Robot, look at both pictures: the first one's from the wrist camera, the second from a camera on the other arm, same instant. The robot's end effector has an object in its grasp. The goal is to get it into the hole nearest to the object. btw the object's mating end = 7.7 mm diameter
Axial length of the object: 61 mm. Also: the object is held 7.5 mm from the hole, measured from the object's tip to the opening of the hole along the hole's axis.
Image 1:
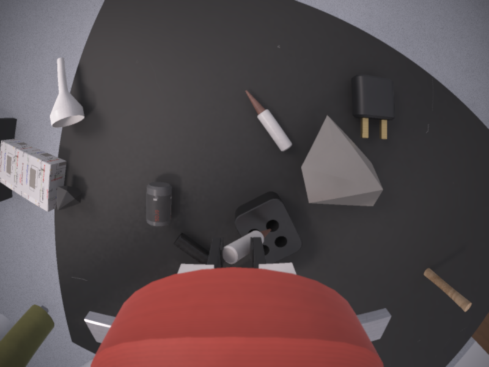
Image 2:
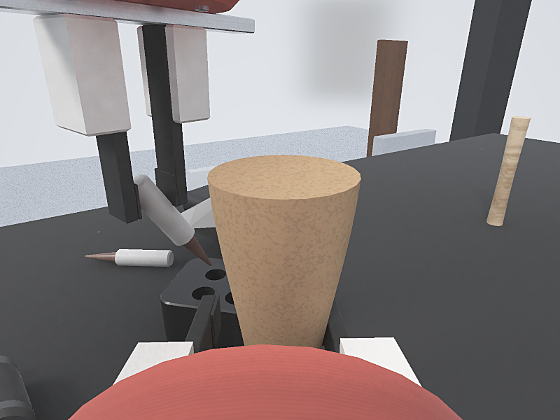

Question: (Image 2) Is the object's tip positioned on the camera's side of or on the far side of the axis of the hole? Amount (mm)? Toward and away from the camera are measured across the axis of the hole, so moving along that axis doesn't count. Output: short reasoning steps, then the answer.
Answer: Image 2: tip at [210, 264], hole at [215, 274]
Image 1: tip at [270, 229], hole at [272, 225]
Let g be the gap along the axis, d the offset away from image 2's camera, and s the offset to the right in image 2
s ≈ -2.1 mm
In image 2 it looks 5.2 mm out along the axis: 0.85 g + 0.53 d = 5.2
In image 1 it looks -2.9 mm across the axis (right is positive): 0.86 d + 0.51 s = -2.9
Solving: g = 7.4 mm, d = -2.1 mm
Answer: camera's side, 2.1 mm
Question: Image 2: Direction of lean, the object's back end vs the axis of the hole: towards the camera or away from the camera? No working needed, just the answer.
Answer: towards
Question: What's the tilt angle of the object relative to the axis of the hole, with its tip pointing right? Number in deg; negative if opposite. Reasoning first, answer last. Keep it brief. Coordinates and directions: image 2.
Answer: Tip at [210, 264]
50 mm back along its center line: [150, 199]
If it were straight, that would be at [202, 172]
The difference has a component of 52.9 px left
At about 2.29 px/mm, that's 52.9 / 2.29 = 23.1 mm
Its back end leans asin(23.1 / 50) = 28° that way, so its tip points right
Answer: +28
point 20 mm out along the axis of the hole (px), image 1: [276, 235]
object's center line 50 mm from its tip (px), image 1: [238, 249]
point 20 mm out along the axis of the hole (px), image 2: [213, 241]
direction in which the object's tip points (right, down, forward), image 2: [0.40, 0.67, 0.63]
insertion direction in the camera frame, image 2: [0.00, 0.92, 0.38]
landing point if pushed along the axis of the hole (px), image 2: [211, 277]
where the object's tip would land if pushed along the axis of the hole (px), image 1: [268, 226]
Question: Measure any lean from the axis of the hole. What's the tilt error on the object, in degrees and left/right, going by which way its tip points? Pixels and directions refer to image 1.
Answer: 26° right
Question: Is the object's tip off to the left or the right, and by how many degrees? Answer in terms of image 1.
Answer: The right, 26°
